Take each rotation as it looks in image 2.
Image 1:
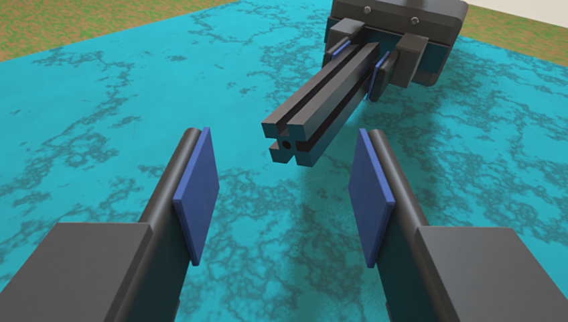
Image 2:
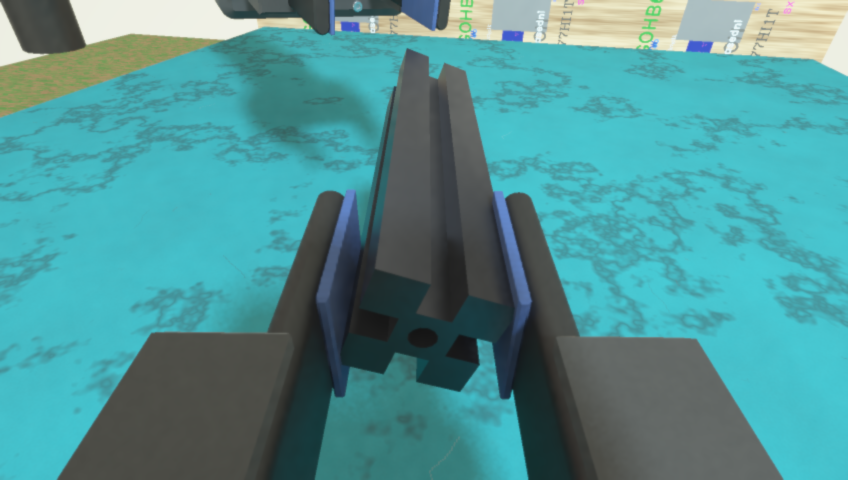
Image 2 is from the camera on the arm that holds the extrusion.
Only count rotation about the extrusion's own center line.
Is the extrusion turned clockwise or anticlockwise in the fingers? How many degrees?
clockwise, 20 degrees
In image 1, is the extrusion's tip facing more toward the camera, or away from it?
toward
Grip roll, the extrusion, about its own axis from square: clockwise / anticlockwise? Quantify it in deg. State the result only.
clockwise, 20 degrees
